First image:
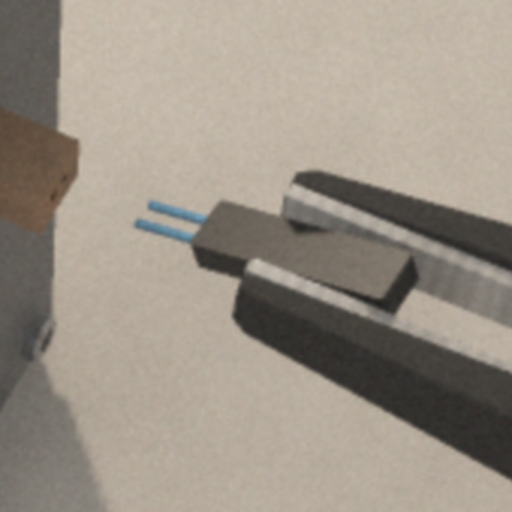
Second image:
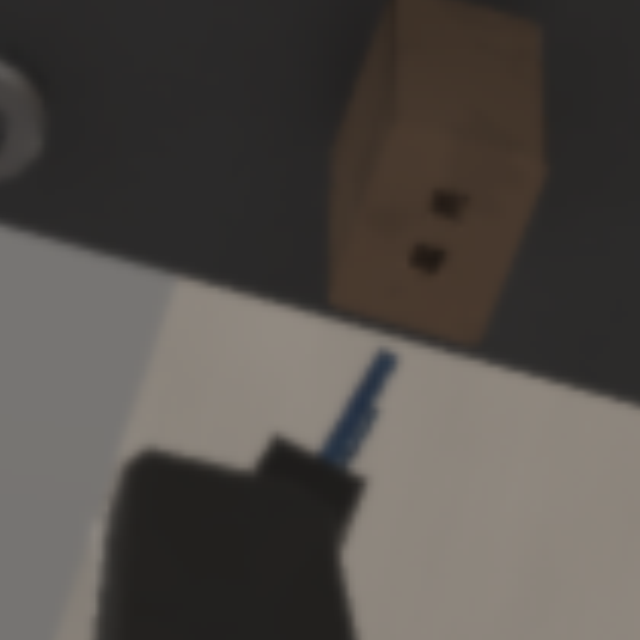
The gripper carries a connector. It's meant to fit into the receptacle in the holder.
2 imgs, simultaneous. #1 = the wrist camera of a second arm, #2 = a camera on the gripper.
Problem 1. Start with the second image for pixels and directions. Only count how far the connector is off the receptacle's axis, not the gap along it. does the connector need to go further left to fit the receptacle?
no
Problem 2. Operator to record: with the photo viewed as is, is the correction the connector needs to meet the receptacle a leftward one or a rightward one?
Rightward
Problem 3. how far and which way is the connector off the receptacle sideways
2.2 mm left
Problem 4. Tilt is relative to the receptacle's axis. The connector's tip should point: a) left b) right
a
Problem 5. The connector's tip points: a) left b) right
b
